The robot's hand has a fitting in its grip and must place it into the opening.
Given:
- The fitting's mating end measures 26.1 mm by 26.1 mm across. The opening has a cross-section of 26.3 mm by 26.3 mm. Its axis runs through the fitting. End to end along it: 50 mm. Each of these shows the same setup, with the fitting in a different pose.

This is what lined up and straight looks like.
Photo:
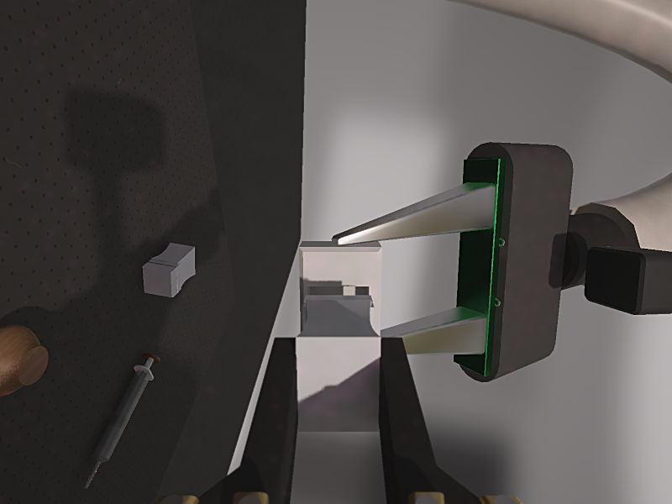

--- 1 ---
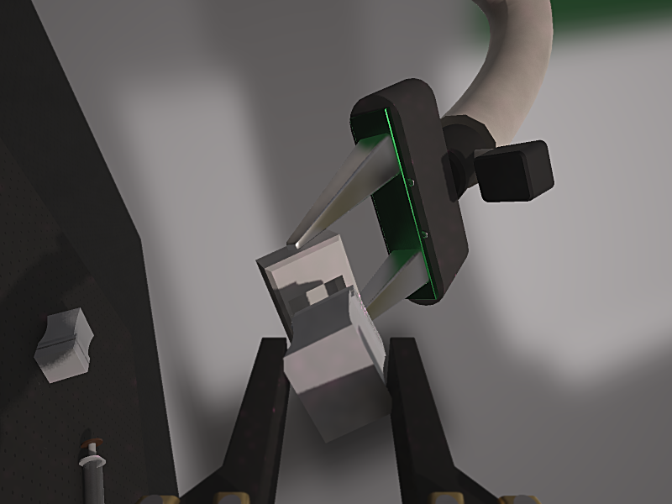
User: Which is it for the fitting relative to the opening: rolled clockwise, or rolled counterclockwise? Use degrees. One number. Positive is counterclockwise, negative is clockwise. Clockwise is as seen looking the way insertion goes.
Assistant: 7
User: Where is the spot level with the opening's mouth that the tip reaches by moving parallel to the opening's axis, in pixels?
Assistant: [325, 313]

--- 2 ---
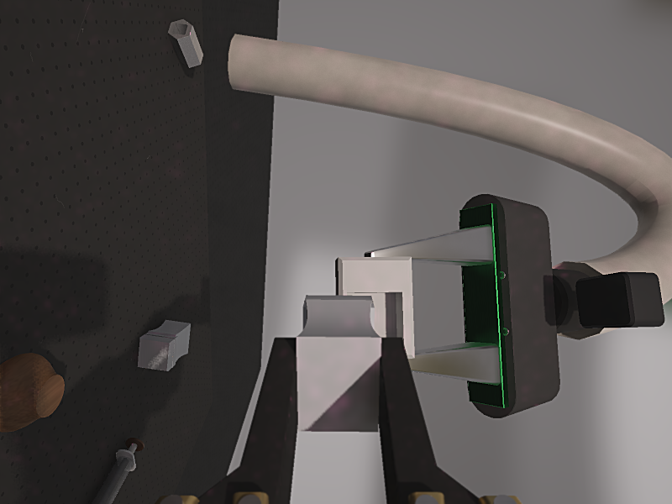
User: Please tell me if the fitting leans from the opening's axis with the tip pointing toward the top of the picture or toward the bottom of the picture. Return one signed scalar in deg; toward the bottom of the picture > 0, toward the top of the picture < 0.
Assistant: -18
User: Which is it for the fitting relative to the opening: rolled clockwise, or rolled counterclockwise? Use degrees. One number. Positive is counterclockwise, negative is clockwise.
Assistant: -1
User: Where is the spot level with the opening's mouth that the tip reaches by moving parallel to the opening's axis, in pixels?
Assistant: [333, 322]

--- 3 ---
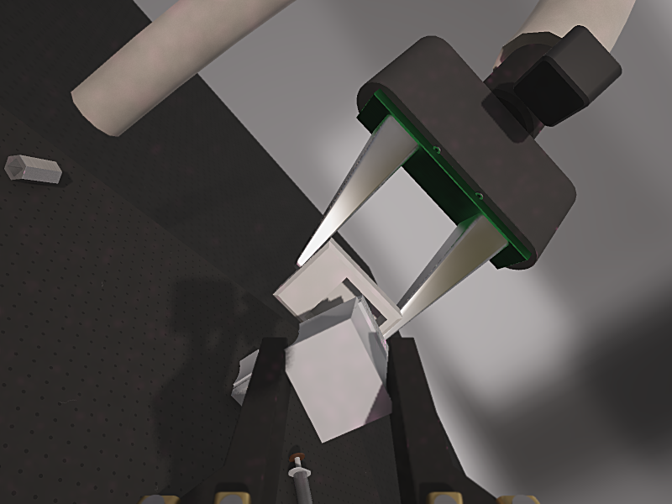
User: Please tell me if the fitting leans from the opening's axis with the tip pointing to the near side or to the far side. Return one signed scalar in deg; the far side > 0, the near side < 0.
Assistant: 4
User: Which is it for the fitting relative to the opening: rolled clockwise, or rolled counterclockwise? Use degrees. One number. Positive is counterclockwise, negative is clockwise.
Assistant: -17
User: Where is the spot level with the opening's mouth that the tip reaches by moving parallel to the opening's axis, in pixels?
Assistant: [348, 323]

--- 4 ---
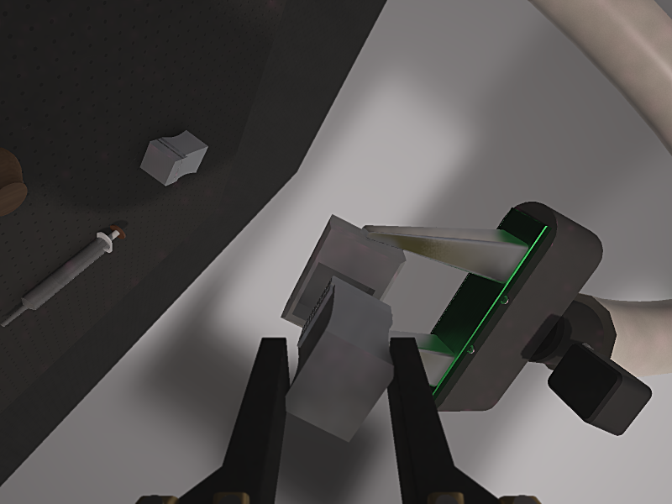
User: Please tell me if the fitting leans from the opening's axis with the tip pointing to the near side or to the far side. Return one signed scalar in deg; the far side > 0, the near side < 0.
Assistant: -1
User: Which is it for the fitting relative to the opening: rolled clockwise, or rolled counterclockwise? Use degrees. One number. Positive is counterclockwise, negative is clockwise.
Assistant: -2
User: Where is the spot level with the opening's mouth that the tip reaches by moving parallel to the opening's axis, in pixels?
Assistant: [346, 308]

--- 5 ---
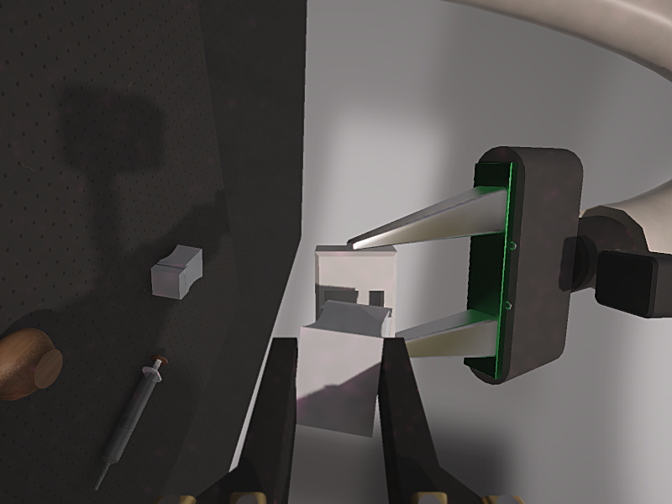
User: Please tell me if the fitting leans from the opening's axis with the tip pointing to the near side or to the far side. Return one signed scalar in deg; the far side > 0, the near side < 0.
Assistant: 7
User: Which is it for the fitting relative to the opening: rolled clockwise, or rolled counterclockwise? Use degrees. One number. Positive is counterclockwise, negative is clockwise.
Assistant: -5
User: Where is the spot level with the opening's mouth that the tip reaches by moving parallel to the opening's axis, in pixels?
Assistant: [355, 323]

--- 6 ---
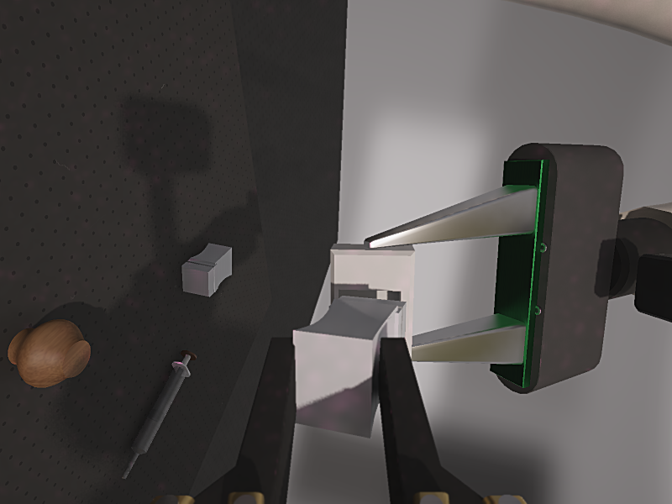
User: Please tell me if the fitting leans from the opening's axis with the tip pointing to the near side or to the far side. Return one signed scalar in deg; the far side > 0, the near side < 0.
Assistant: 1
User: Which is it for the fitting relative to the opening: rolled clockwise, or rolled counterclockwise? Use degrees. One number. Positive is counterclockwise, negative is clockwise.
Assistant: 0
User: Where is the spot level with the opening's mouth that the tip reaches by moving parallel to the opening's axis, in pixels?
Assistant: [373, 320]

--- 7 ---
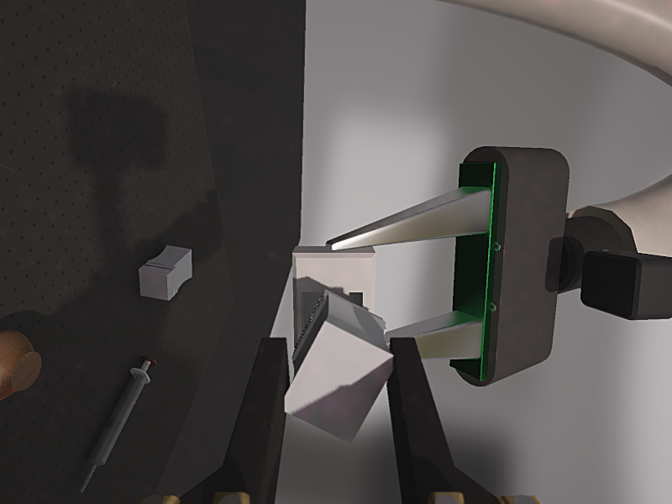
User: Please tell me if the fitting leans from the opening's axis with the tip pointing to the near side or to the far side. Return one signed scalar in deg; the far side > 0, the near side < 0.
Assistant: 3
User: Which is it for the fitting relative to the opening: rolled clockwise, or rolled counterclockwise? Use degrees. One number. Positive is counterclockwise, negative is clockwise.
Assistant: -27
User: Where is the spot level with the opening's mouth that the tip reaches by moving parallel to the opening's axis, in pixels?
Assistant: [338, 321]
